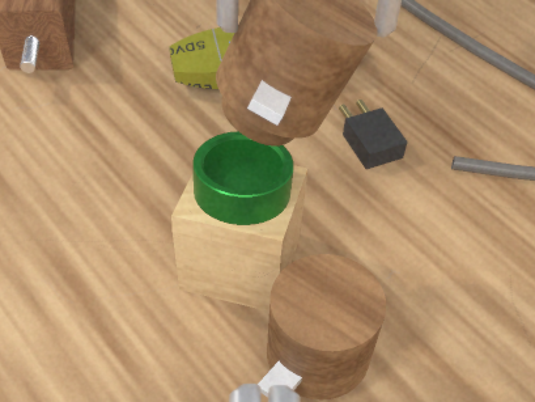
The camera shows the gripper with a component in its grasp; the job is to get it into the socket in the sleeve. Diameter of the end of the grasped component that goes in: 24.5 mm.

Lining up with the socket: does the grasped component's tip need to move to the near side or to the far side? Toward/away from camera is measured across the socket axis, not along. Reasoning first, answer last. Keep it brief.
Tip at (258, 118), socket at (243, 161)
Gap along the axis ≈ 14.4 mm
Pushed straight in, it lands at (255, 156)
Its miss has a component of 5.6 px to the far side
Scale that way ≈ 2.08 px/mm
Offset = 5.6 / 2.08 = 2.7 mm
Answer: Near side
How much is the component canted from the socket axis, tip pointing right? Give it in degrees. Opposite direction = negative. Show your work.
Tip at (258, 118)
30 mm back along its center line: (305, 31)
If it were straight, that would be at (264, 23)
The difference has a component of 42.0 px right
At about 3.76 px/mm, that's 42.0 / 3.76 = 11.2 mm
Its tail end leans asin(11.2 / 30) = 22° that way, so its tip points left
Answer: -22
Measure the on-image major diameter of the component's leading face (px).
79
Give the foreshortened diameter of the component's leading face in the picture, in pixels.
42
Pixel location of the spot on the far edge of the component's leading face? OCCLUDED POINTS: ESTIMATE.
(258, 95)
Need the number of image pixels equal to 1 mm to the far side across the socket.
2.1
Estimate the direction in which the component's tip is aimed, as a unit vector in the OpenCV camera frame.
[-0.41, 0.58, 0.71]
